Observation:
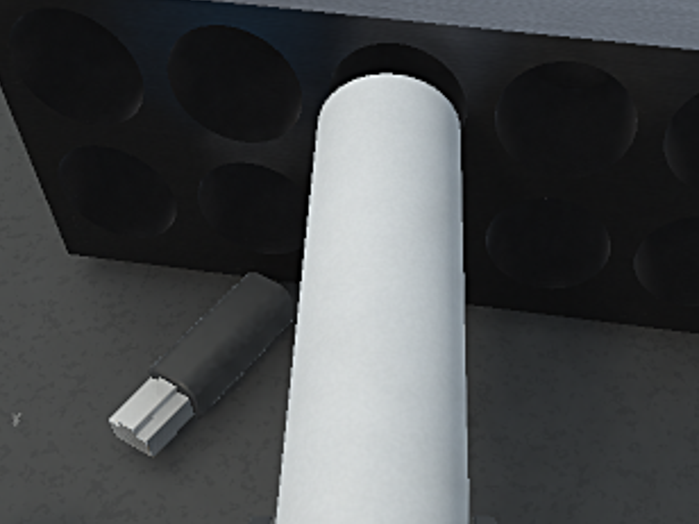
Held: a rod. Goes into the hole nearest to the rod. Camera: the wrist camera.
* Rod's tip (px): (389, 132)
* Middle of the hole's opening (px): (397, 104)
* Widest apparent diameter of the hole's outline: 140 px
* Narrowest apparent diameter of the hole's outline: 113 px
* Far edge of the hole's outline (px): (382, 156)
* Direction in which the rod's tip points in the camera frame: [0.00, -0.82, 0.58]
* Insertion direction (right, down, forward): [0.15, -0.77, 0.61]
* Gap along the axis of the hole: 9.5 mm
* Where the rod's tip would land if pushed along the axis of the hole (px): (397, 105)
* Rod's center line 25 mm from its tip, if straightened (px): (365, 213)
